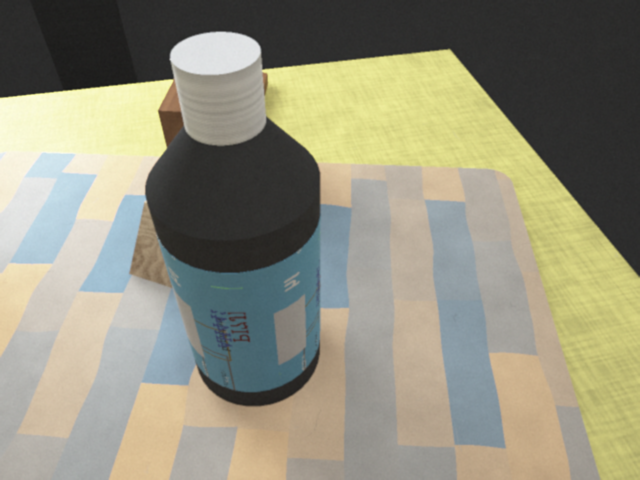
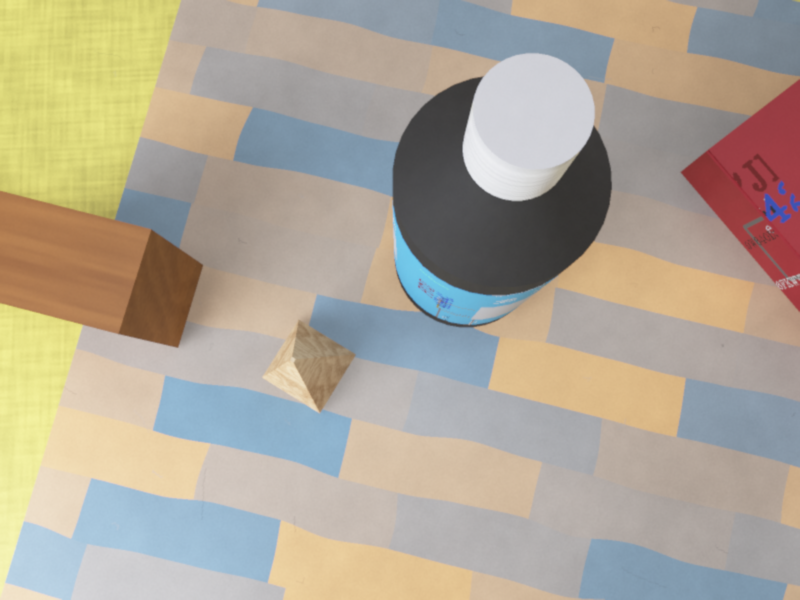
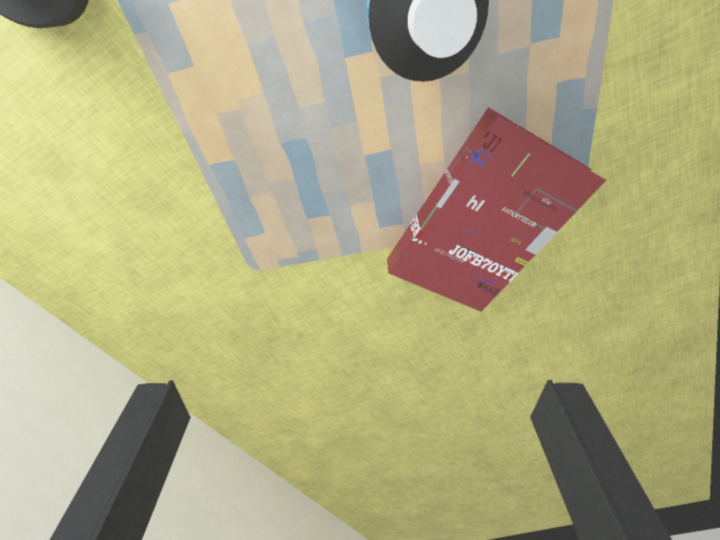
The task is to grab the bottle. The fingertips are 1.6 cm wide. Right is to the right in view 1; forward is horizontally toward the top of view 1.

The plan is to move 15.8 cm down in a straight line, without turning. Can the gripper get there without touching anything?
Yes.
